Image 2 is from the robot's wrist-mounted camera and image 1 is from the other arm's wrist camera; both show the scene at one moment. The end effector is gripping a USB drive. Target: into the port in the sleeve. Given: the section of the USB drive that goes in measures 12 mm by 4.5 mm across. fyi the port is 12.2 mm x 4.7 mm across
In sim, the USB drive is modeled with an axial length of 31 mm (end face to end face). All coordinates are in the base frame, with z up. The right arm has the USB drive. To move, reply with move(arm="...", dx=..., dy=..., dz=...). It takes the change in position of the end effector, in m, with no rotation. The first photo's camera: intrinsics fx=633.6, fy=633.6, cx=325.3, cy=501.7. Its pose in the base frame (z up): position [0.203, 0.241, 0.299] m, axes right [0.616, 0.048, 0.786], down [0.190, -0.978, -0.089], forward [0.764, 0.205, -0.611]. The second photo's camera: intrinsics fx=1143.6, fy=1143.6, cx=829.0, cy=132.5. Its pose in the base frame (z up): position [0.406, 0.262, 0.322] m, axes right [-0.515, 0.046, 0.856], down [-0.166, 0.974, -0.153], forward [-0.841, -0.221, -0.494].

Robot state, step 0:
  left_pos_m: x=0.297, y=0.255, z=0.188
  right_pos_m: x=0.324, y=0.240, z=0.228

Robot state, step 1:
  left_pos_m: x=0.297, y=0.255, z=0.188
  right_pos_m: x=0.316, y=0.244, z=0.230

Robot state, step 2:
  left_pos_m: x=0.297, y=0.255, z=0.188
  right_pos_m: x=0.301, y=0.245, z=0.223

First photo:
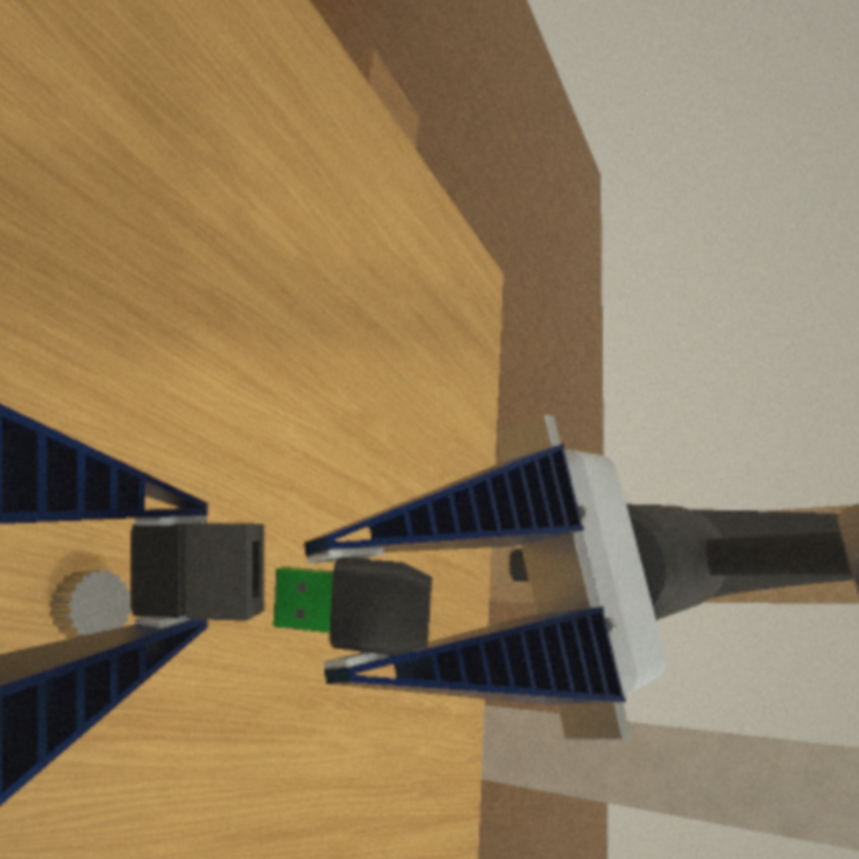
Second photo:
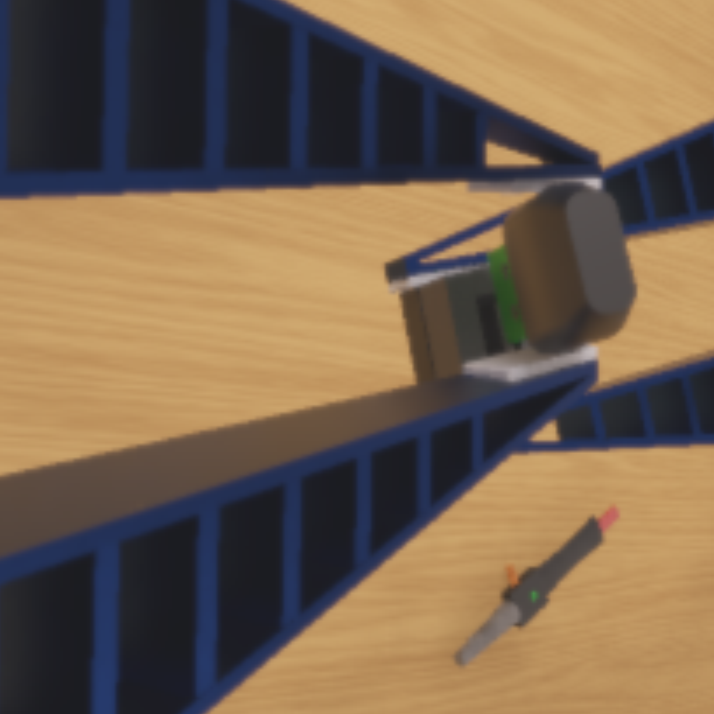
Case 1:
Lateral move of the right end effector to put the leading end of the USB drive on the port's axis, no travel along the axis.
move(arm="right", dx=0.000, dy=0.005, dz=0.000)
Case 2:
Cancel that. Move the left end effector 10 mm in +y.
move(arm="left", dx=0.000, dy=0.010, dz=0.000)
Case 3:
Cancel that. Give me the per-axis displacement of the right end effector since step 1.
x=-0.015, y=0.001, z=-0.007
